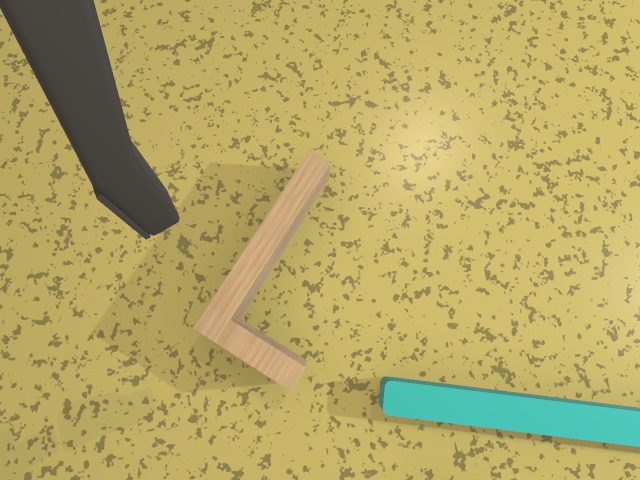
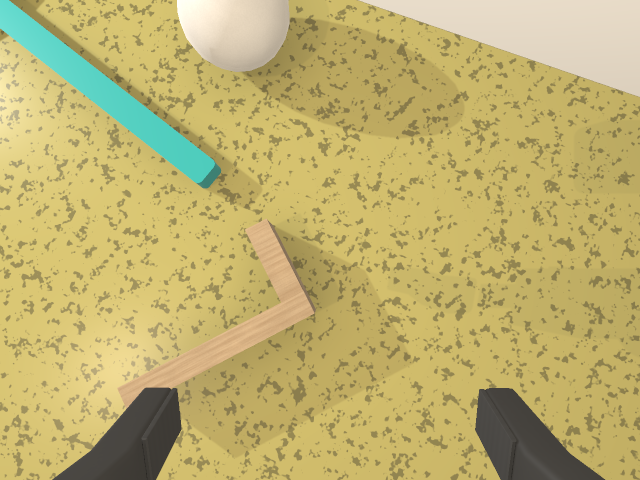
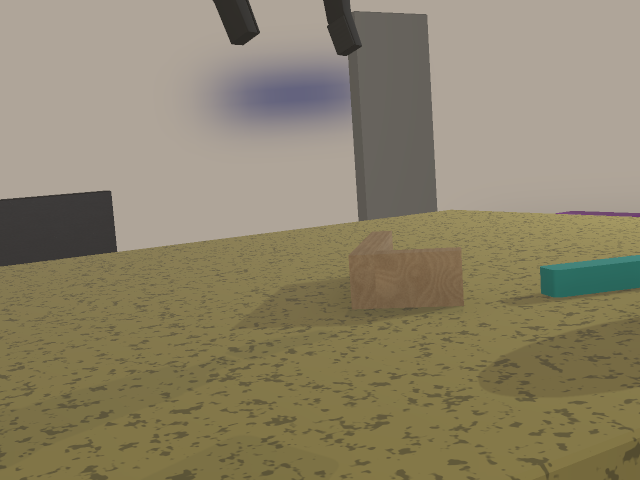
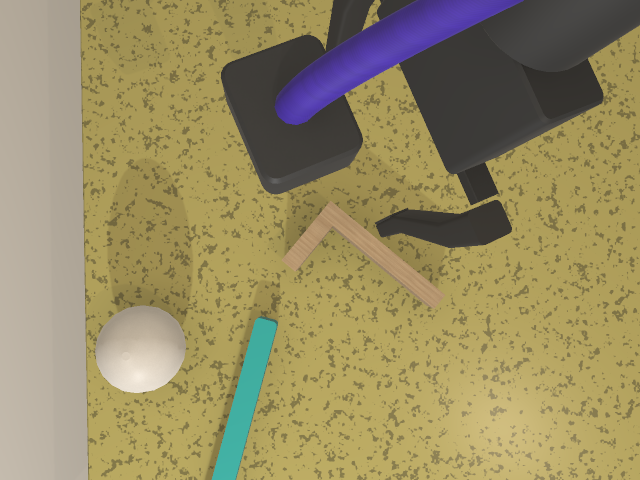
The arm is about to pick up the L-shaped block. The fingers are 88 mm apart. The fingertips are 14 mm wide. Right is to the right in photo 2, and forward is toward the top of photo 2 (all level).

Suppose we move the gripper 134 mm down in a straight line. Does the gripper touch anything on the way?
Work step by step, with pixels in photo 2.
Path of the gripper's tip: [327, 408] to [327, 341]
Height above the table: 160 mm to 25 mm
After 125 mm, a finger hits the L-shaped block at [238, 352].
Answer: Yes.
